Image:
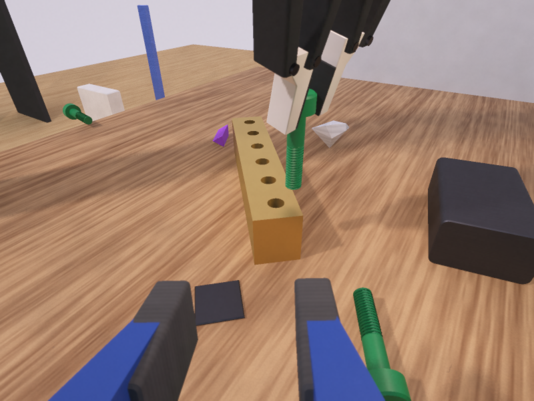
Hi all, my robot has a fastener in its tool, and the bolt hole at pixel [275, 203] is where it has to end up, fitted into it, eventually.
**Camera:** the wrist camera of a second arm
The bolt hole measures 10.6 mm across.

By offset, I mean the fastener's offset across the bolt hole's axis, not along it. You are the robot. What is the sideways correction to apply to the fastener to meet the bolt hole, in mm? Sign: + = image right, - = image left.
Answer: -10 mm
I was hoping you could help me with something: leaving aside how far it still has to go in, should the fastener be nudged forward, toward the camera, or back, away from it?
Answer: forward
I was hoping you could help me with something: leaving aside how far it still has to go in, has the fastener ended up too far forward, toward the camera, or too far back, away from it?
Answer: back
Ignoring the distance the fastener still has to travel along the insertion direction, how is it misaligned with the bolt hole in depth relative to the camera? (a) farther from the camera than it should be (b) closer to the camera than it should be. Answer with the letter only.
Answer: a
